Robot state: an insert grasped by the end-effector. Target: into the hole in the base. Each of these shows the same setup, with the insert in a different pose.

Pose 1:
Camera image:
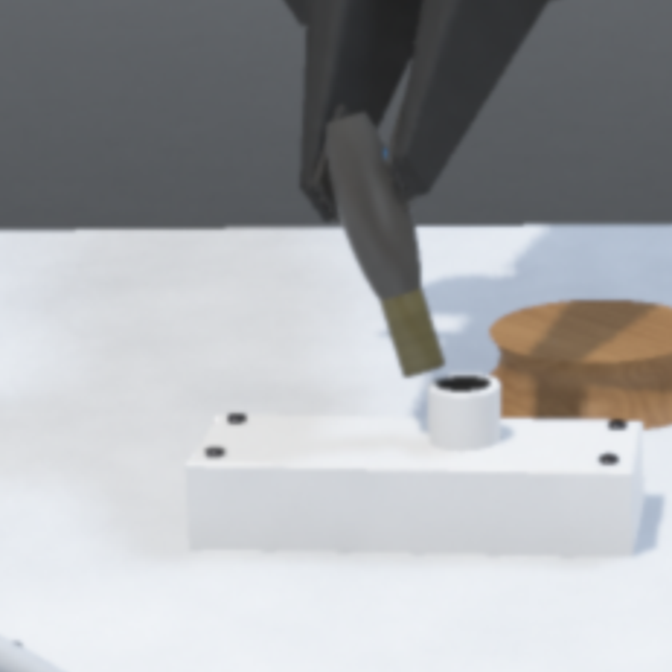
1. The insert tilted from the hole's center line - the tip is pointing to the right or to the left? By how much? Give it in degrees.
16° right
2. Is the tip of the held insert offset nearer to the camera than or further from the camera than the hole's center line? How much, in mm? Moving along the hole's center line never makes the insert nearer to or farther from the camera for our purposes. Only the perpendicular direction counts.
4.2 mm further
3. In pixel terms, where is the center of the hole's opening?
(463, 383)
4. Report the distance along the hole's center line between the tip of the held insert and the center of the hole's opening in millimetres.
1.8 mm

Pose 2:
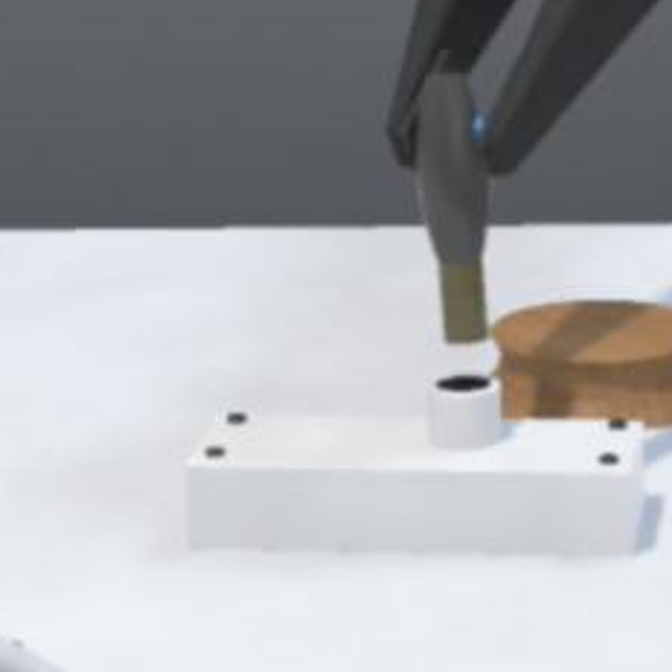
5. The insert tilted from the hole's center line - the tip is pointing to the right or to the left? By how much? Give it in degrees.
3° right
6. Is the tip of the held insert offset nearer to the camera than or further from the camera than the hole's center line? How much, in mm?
2.3 mm further
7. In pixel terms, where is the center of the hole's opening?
(463, 383)
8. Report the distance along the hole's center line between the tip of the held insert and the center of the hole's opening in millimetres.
9.4 mm

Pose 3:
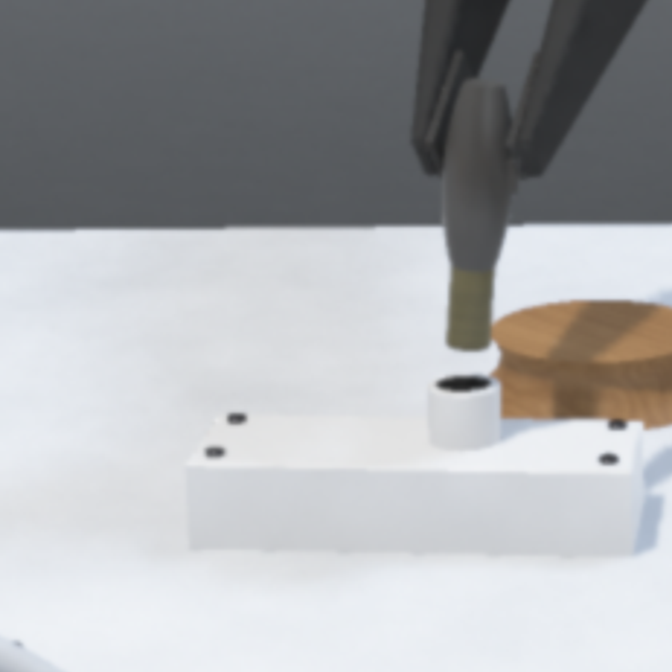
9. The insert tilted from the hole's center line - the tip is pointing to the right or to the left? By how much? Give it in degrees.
5° left
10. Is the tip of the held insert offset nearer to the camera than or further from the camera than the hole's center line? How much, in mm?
1.7 mm nearer
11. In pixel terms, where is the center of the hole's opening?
(463, 383)
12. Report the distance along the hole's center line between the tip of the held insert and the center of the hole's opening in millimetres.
9.3 mm

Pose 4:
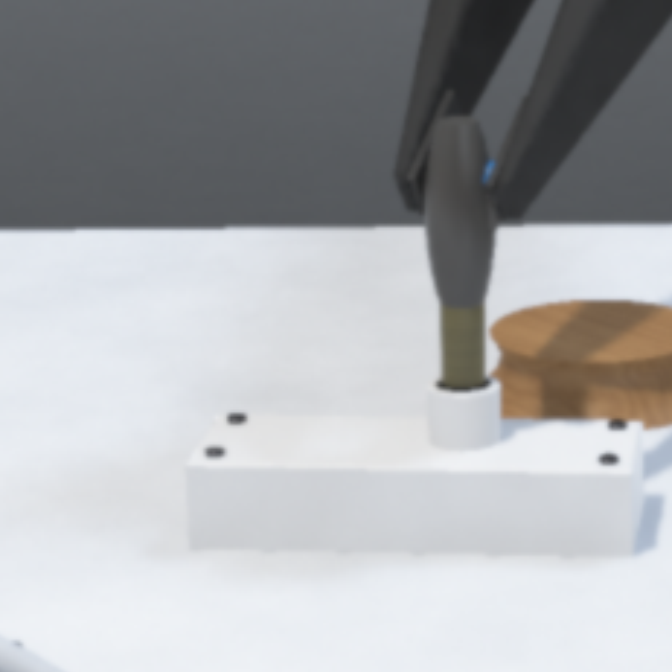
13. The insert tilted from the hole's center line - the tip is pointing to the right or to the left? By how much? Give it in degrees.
0°
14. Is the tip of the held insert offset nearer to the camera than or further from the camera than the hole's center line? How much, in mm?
0.0 mm
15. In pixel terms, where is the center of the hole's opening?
(463, 383)
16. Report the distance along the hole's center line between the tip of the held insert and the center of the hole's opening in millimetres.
0.7 mm

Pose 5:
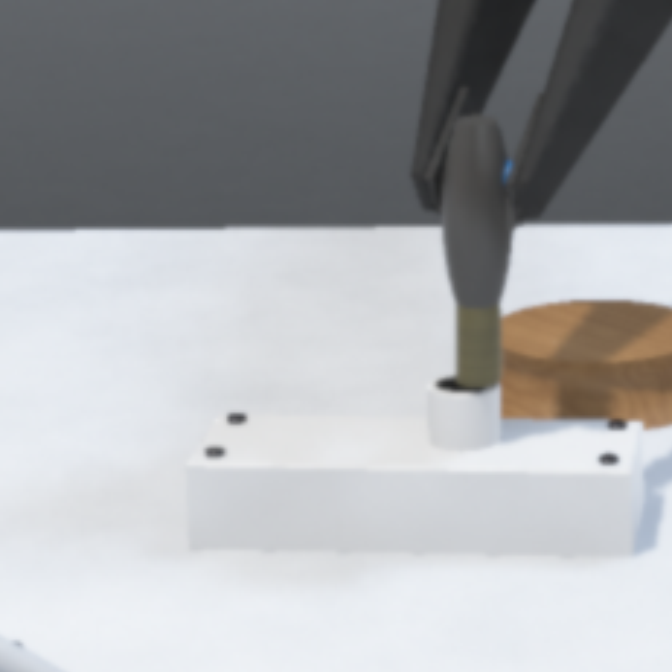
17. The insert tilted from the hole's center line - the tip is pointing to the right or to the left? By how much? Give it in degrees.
1° left
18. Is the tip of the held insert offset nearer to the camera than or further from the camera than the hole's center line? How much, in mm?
3.4 mm nearer
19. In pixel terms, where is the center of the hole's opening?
(463, 383)
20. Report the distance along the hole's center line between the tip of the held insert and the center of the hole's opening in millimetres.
1.8 mm

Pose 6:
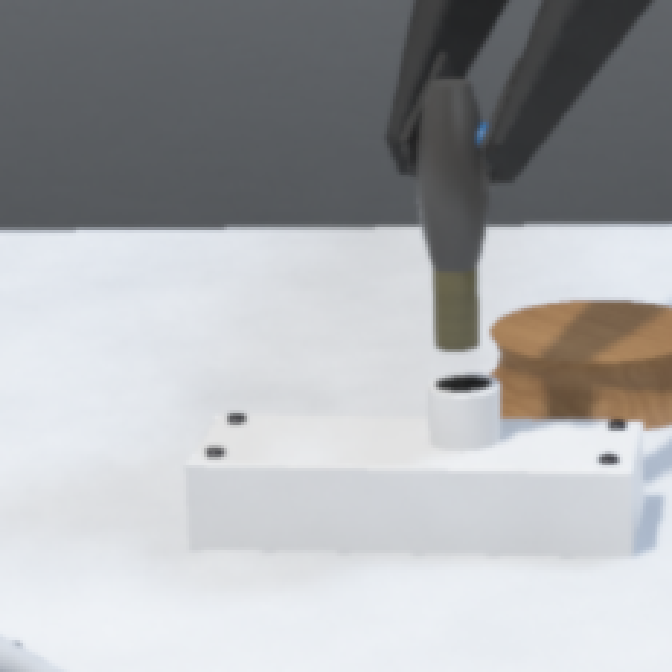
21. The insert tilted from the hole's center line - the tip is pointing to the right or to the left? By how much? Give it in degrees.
0°
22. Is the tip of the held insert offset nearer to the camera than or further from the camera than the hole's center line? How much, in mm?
3.7 mm nearer
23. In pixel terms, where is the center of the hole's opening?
(463, 383)
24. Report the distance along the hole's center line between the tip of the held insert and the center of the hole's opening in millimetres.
10.1 mm

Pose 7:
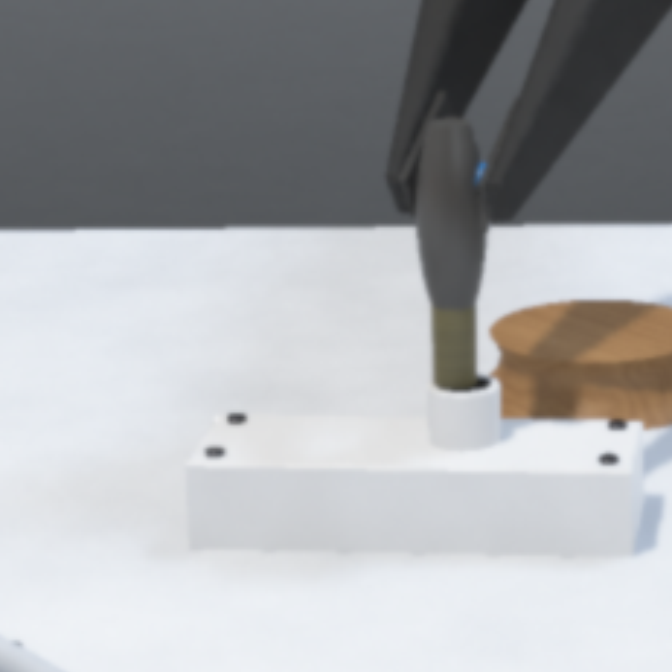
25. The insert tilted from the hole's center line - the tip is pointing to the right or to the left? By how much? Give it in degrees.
0°
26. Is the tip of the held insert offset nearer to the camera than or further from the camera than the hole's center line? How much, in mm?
0.7 mm further
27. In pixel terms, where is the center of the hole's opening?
(463, 383)
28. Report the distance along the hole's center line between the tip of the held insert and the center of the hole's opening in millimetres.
0.2 mm
